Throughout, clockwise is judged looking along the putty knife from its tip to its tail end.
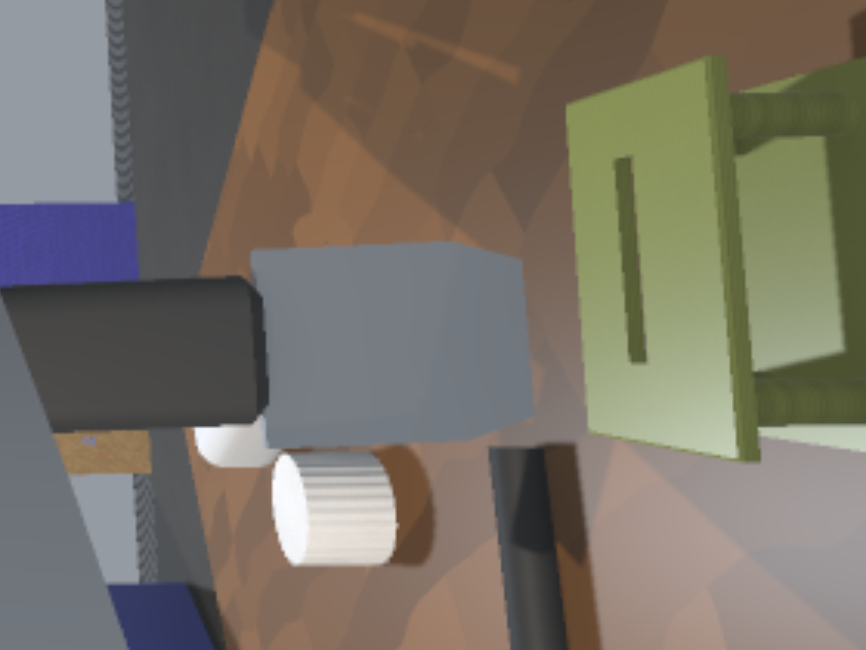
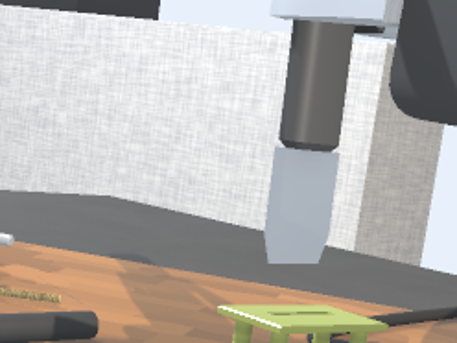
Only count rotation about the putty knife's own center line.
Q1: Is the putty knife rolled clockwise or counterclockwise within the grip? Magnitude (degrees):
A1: 23 degrees clockwise

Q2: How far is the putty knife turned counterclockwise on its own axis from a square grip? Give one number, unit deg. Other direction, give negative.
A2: -23
